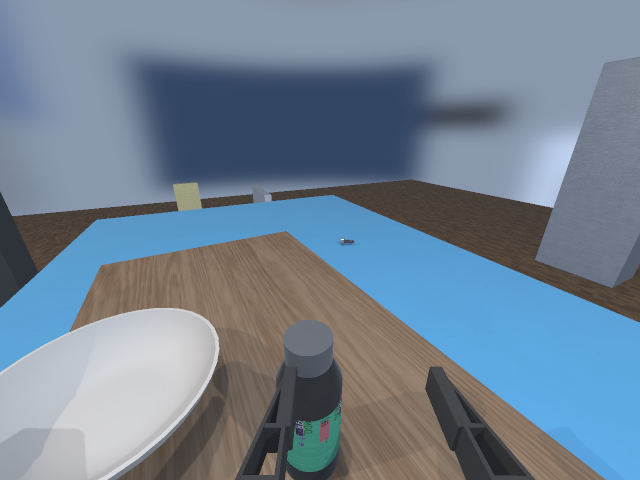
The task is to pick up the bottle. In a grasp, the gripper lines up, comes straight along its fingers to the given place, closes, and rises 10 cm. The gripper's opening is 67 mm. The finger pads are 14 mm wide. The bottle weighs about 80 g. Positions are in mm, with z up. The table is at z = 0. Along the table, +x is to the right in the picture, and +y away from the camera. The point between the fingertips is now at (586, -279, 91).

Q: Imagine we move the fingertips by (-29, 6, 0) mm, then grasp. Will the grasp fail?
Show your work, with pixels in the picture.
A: Open fingertips: (244, 366) and (368, 367)
Their height above the table: 92 mm
Way in: clear.
The fingers overlap it by 4 mm from their tips.
They meet a corner or a slope.
That's too steep for friction to hold.
Answer: Yes.
